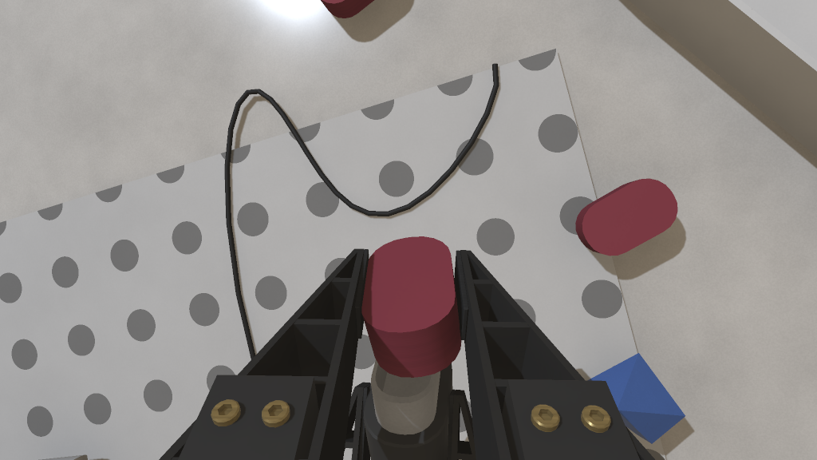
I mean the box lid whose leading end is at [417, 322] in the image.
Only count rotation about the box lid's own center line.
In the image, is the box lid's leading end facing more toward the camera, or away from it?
away
